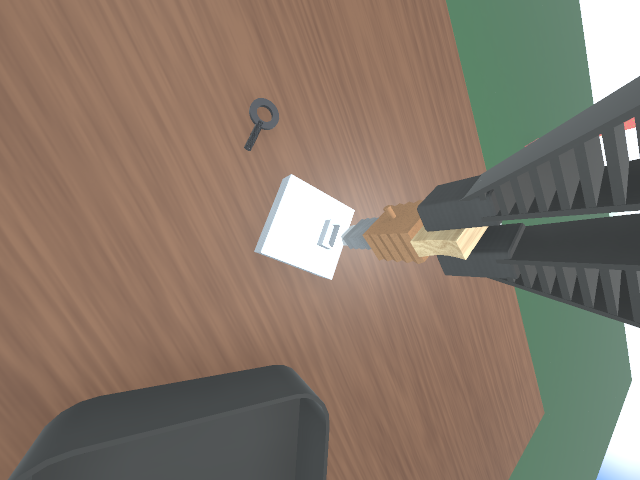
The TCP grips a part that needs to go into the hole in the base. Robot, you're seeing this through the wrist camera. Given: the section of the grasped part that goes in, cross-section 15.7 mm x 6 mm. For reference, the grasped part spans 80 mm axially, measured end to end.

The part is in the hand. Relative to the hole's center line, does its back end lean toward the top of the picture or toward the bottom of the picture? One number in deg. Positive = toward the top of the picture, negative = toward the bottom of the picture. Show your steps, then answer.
Tip at (348, 234)
50 mm back along its center line: (411, 230)
If it were straight, that would be at (411, 232)
The difference has a component of 1.4 px toward the top of the picture
At about 2.14 px/mm, that's 1.4 / 2.14 = 0.7 mm
Its back end leans asin(0.7 / 50) = 1° that way, so its tip points toward the bottom of the picture
Final answer: 1

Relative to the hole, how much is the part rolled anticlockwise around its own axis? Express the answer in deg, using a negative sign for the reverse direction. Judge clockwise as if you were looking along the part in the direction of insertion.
-28

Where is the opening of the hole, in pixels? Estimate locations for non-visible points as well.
(332, 234)

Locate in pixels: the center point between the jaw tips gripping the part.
(441, 230)

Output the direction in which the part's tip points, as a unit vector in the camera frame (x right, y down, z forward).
[-0.49, 0.01, 0.87]

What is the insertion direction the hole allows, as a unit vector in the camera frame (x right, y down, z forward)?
[-0.49, 0.00, 0.87]

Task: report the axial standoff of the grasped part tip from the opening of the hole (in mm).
19.3

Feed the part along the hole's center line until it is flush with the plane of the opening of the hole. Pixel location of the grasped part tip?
(332, 234)
